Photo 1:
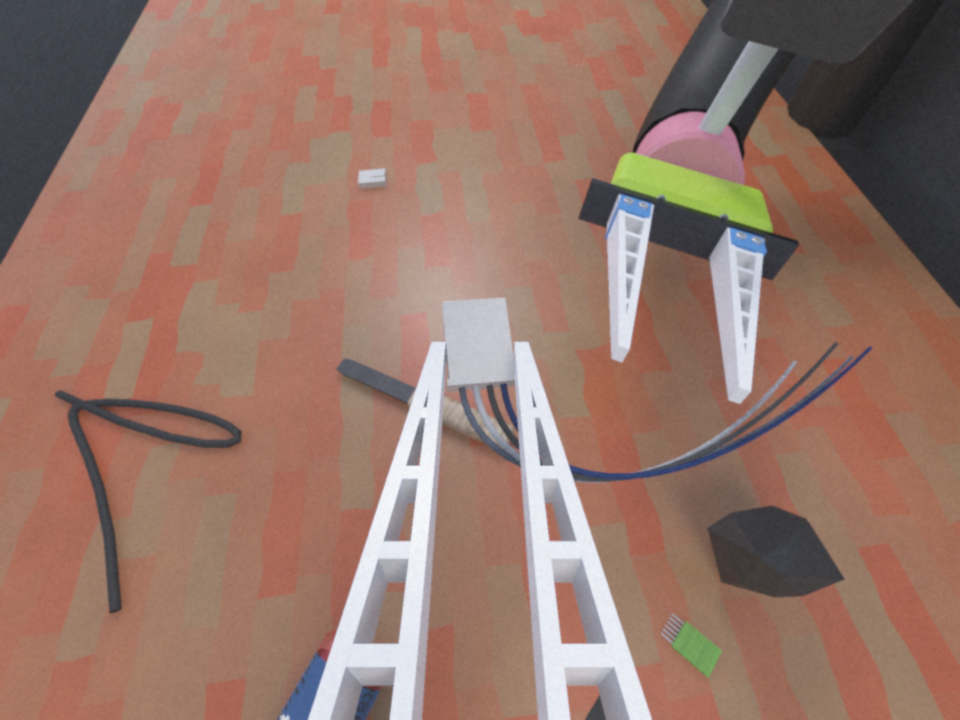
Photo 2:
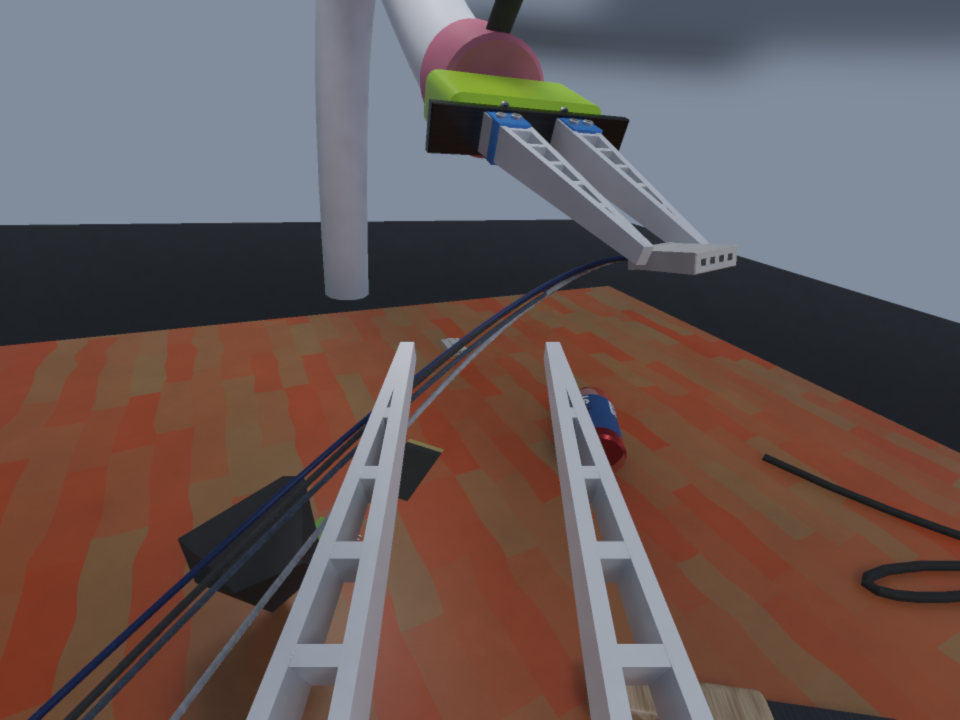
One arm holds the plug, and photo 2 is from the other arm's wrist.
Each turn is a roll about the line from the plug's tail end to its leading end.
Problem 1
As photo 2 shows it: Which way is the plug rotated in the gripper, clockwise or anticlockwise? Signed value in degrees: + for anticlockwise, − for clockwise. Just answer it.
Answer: +6
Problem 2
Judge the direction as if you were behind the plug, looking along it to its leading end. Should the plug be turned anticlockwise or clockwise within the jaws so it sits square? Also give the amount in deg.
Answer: 6° anticlockwise
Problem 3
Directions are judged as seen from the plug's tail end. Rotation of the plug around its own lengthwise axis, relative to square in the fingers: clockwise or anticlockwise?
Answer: Clockwise
